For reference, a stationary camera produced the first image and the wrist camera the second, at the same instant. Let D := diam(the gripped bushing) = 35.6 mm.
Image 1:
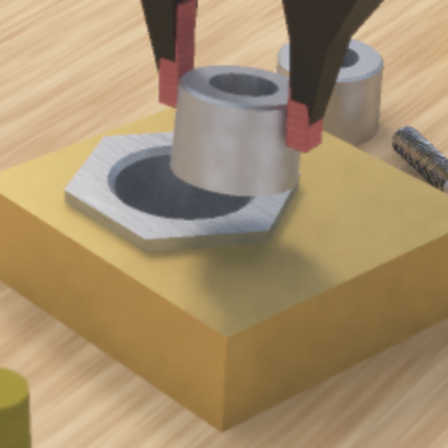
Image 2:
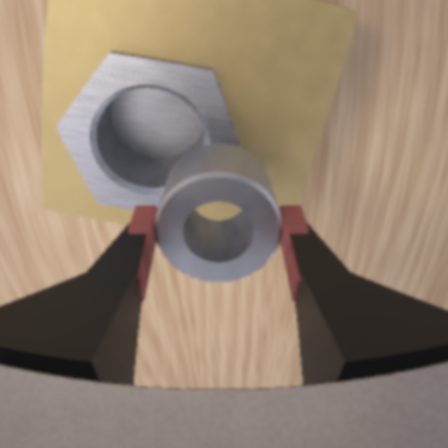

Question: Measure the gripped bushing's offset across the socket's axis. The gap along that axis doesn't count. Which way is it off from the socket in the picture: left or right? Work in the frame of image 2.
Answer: Right

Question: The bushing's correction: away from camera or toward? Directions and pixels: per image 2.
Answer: Toward the camera.

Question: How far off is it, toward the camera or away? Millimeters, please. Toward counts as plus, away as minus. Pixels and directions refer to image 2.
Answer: -7.5 mm

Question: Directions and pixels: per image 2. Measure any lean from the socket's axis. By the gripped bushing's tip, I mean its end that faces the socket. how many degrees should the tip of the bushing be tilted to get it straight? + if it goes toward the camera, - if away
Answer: +8°

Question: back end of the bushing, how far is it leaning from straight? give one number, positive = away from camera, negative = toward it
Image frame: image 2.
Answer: -8°

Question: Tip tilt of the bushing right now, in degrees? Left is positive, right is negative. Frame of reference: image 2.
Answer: -3°

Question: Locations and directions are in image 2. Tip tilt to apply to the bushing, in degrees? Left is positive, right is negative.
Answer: +3°
